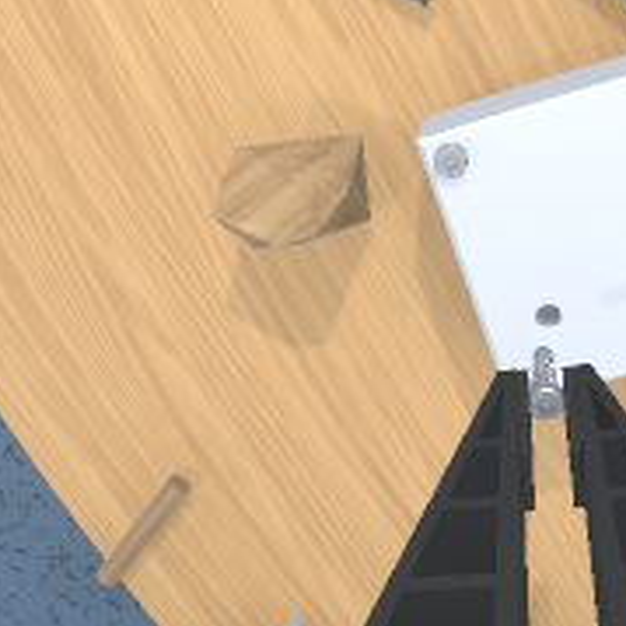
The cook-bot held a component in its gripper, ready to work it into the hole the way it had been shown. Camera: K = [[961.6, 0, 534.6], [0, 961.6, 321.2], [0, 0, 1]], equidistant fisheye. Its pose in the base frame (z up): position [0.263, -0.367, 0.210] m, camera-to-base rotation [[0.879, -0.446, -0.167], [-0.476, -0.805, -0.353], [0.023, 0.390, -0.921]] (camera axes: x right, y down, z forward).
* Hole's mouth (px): (548, 317)
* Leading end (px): (543, 354)
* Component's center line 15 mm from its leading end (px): (546, 389)
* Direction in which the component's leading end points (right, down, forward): [-0.02, -0.39, 0.92]
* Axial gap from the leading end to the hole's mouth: 14.1 mm
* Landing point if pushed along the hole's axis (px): (541, 325)

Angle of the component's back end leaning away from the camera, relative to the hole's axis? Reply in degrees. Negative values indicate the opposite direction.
0.0

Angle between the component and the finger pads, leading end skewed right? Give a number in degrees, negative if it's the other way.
0.0

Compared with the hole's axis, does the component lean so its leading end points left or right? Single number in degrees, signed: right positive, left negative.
0.0

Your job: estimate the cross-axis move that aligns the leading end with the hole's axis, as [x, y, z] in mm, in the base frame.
[2.2, 0.9, 0.0]

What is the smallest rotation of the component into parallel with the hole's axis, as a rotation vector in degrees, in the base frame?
[0, 0, 0]

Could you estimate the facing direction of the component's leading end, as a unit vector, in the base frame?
[0.00, 0.00, -1.00]
